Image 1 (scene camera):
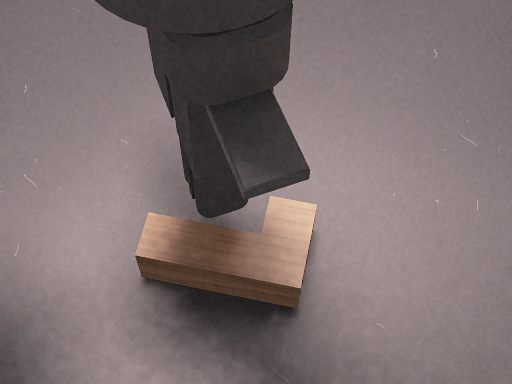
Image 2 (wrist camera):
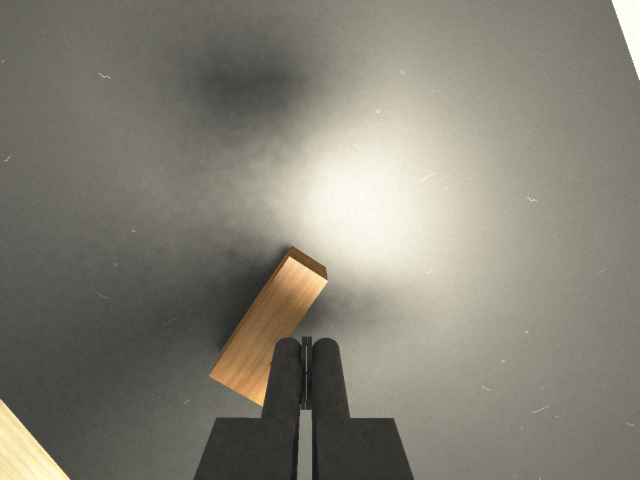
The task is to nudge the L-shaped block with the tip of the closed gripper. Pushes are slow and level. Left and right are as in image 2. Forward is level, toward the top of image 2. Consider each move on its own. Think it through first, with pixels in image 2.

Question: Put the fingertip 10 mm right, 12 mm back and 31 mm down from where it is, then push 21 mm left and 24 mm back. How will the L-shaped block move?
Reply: Center of mass: (271, 332)
Path: (325, 348) to (287, 387)
Looking along the push, its line passes 28 mm left of the center of mass.
Pushing on the left turns it clockwise.
Answer: It slides, and turns clockwise by about 35° (seen from above).

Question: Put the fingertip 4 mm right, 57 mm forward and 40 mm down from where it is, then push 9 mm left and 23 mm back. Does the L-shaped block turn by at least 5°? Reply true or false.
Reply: Center of mass: (271, 332)
Path: (314, 220) to (296, 263)
The line of the push goes through the center of mass.
That leaves almost no lever to turn it.
Answer: false

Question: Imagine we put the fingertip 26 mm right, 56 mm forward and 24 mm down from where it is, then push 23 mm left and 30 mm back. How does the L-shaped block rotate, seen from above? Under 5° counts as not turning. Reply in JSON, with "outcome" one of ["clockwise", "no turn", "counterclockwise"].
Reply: Center of mass: (271, 332)
Path: (360, 226) to (312, 286)
The line of the push goes through the center of mass.
That leaves almost no lever to turn it.
Answer: {"outcome": "no turn"}

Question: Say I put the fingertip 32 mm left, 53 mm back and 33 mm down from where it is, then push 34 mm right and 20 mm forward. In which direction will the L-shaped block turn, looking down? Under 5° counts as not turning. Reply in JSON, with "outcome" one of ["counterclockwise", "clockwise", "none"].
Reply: Center of mass: (271, 332)
Path: (250, 415) to (310, 382)
Looking along the push, its line passes 37 mm right of the center of mass.
Pushing on the right turns it counterclockwise.
Answer: {"outcome": "counterclockwise"}

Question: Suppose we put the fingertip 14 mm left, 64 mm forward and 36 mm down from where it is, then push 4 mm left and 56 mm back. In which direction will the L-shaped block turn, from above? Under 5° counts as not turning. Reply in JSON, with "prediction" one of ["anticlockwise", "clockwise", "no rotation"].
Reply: Center of mass: (271, 332)
Path: (279, 207) to (273, 311)
The line of the push goes through the center of mass.
The fingertip meets that side 61° from head-on, so it slides along it, and the force ends up left of the center of mass.
That turns it clockwise.
Answer: {"prediction": "clockwise"}
